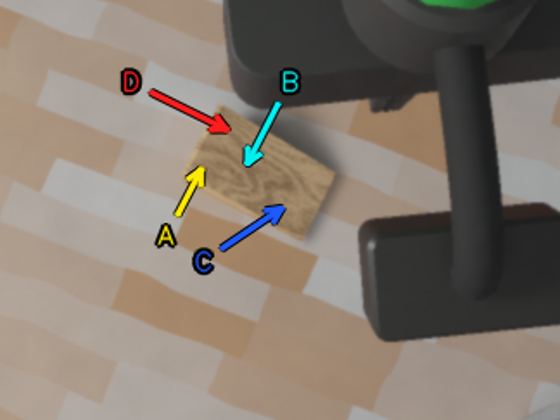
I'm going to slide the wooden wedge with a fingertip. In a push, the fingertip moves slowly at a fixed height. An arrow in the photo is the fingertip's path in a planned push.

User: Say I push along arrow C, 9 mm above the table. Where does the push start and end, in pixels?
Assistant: From (222, 247) to (281, 208)

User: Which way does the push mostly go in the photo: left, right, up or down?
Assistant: right

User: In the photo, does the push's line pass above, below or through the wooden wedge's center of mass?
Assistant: Below it

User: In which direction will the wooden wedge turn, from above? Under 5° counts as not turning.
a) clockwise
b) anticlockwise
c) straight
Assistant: b
